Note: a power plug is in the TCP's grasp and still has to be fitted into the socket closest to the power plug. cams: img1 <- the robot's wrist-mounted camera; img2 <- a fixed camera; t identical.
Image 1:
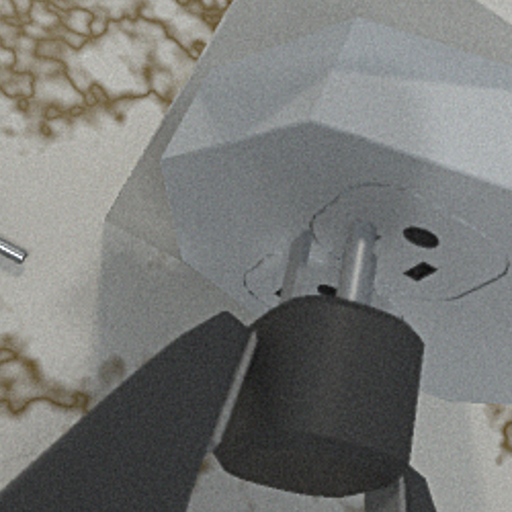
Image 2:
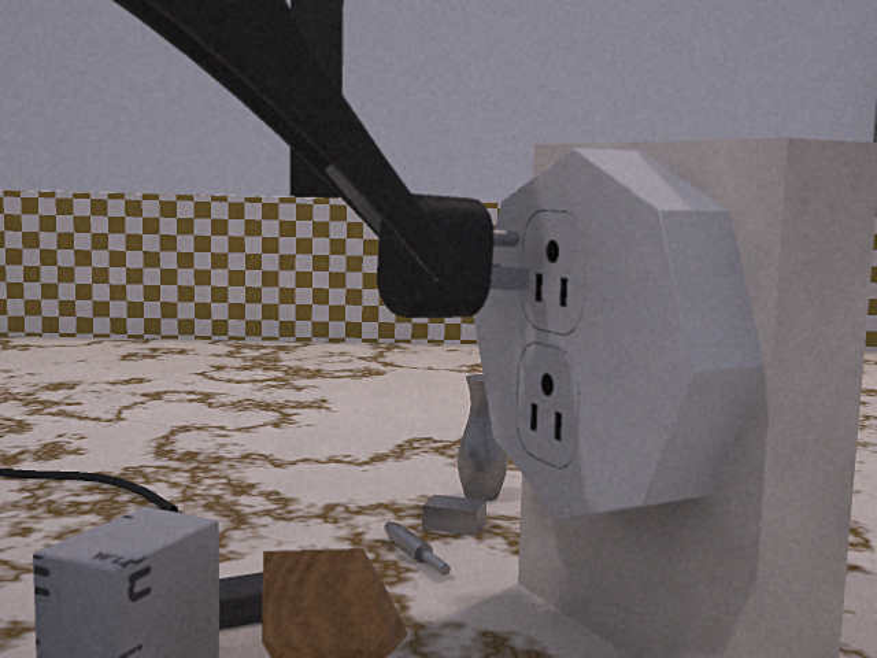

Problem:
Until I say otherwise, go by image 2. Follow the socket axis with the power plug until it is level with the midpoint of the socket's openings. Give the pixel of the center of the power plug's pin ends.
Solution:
(530, 258)

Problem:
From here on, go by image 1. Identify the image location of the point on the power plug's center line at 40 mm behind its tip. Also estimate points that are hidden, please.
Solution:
(306, 469)

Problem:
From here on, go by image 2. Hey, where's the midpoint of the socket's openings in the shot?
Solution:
(551, 272)

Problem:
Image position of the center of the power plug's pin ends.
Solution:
(513, 259)

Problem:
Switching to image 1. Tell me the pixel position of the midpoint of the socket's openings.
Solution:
(405, 247)

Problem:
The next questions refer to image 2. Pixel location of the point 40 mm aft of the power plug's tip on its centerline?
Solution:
(403, 255)

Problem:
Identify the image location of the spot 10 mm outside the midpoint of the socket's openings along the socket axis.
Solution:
(522, 272)

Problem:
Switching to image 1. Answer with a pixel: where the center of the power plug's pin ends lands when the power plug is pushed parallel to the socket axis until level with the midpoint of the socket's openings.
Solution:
(358, 211)

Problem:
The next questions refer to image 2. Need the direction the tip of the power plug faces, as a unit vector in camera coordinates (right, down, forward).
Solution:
[0.79, -0.02, 0.62]

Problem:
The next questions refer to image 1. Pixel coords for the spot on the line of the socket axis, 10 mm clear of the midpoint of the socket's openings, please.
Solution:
(387, 294)

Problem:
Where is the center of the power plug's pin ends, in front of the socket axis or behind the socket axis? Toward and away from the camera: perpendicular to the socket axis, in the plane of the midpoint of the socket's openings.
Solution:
In front

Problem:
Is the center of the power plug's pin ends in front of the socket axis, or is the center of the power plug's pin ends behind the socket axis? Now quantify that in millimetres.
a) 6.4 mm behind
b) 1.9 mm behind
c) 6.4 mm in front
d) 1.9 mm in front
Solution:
c

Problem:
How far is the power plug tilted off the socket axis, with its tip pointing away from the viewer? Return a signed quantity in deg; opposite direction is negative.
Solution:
0

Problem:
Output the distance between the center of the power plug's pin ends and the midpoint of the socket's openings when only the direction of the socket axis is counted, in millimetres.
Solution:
5.6 mm

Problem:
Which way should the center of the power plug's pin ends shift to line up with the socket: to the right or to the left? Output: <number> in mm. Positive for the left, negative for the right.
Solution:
-10.1

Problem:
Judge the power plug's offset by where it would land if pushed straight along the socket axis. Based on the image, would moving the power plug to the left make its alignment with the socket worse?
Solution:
Yes

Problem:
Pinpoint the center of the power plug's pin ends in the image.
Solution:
(347, 237)
